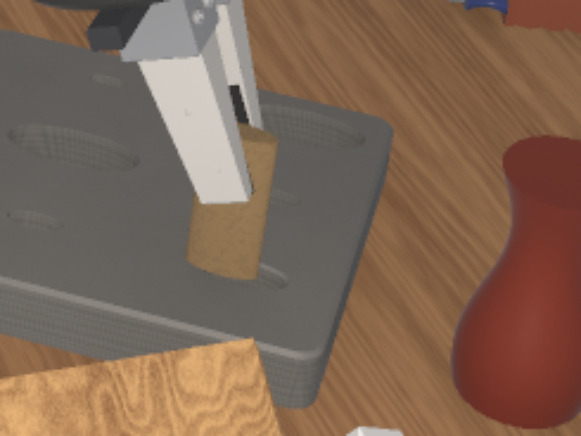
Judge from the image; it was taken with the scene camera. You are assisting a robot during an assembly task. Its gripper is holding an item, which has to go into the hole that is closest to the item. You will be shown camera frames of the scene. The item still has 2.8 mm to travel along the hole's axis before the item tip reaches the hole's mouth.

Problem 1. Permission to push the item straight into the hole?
Not yet. Twist the item 3 deg counterclockwise, as seen from its top. Move the item 5.9 mm right and 2.8 mm farther from the camera. Then push it straight in.
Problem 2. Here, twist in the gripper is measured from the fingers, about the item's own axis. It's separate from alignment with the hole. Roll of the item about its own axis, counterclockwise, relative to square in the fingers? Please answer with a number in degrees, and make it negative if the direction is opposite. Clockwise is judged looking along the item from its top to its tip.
0
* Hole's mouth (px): (244, 272)
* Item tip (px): (221, 266)
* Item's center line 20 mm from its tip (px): (230, 202)
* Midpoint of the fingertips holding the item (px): (235, 184)
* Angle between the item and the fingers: 22 deg
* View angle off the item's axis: 53 deg
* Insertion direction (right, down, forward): [-0.09, 0.88, 0.47]
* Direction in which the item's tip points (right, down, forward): [-0.09, 0.88, 0.46]
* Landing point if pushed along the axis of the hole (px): (220, 275)
